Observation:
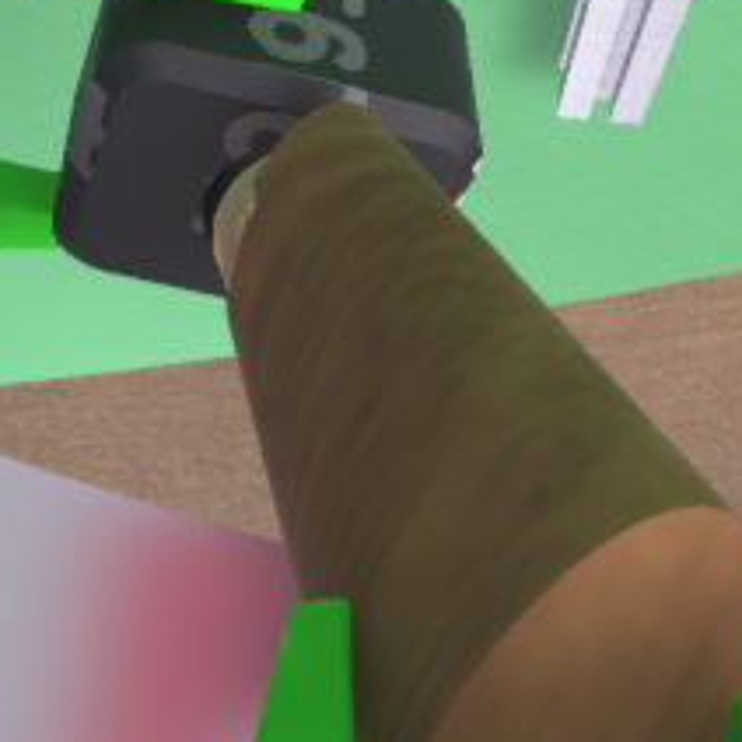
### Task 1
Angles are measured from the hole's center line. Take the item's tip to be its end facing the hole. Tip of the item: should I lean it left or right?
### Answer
Right.
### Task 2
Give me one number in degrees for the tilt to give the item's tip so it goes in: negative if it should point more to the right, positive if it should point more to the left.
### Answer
-12°
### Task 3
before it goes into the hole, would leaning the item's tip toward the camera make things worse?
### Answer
no
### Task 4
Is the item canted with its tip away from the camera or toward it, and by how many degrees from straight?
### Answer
Tip away from the camera, 18°
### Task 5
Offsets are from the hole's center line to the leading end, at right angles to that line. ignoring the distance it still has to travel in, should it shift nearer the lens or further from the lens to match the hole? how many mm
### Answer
further from the lens, 4.8 mm
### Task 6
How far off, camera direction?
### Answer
4.8 mm too close to the camera.
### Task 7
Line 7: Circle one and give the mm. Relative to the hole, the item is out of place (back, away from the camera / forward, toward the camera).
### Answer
Forward, toward the camera, 4.8 mm
